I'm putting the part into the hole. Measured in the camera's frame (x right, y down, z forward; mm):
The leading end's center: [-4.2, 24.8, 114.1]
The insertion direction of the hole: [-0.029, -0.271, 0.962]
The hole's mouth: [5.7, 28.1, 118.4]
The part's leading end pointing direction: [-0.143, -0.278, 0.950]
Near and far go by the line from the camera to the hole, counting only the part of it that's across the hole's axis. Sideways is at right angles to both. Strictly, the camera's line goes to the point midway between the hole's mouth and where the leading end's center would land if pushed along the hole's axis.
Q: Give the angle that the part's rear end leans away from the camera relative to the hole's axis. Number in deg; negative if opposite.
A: 1
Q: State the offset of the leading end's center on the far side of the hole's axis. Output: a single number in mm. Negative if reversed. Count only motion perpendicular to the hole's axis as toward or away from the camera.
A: -5
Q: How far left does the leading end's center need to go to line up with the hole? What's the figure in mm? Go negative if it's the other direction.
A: -10
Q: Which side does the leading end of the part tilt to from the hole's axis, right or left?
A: left
